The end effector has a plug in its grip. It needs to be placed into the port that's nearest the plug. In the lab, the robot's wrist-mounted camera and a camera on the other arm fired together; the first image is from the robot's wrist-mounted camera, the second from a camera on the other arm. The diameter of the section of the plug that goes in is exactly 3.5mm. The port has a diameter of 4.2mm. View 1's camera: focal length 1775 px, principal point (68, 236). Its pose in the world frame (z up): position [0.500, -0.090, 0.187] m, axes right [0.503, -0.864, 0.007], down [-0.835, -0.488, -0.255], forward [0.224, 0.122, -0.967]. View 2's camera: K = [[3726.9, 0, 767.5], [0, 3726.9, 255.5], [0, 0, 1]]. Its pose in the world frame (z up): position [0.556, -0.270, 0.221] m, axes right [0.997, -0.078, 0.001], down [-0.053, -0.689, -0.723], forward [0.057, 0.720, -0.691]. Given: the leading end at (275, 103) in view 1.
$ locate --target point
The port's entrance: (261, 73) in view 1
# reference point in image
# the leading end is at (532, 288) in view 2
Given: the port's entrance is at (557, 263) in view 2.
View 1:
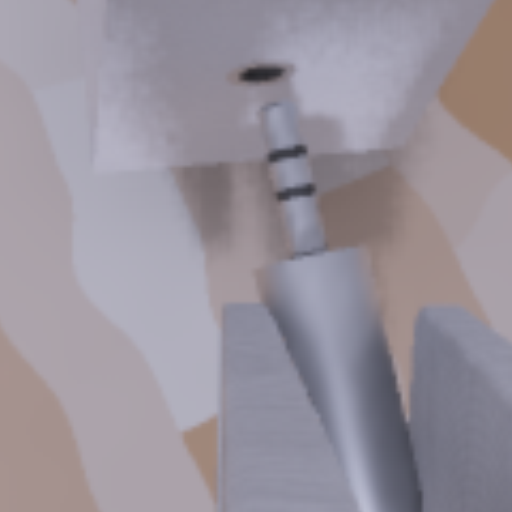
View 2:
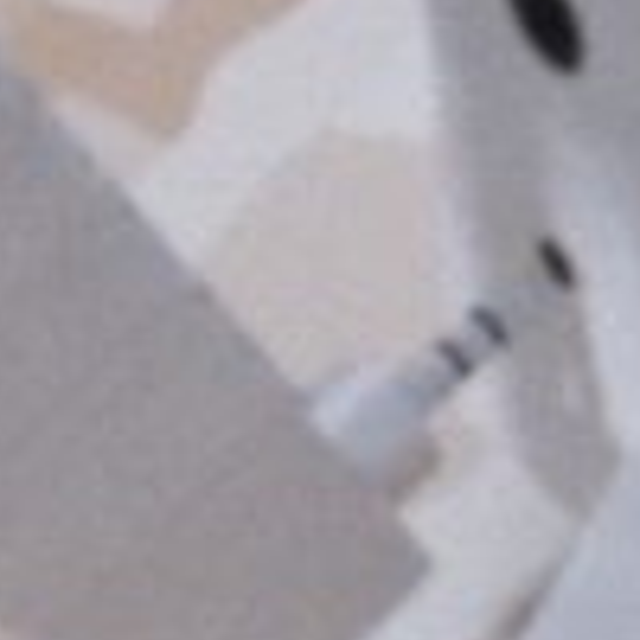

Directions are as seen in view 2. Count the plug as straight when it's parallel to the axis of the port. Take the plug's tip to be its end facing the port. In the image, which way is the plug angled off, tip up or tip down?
Tip up

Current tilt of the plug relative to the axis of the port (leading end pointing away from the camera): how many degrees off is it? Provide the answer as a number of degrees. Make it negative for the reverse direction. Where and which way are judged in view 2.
-3

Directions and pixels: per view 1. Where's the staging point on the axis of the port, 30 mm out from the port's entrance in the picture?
(303, 406)

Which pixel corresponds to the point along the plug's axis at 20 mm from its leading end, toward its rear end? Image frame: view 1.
(324, 324)

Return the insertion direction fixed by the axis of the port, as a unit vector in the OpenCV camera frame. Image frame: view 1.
[-0.09, -0.96, 0.25]

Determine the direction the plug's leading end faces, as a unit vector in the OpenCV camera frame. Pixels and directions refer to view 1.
[-0.20, -0.98, 0.08]

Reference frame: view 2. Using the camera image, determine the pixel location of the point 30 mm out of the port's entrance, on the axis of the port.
(203, 461)

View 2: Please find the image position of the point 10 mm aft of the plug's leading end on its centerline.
(431, 378)

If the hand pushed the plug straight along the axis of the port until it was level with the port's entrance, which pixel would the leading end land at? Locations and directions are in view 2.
(565, 269)

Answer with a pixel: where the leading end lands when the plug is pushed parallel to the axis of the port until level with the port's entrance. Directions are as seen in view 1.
(271, 72)
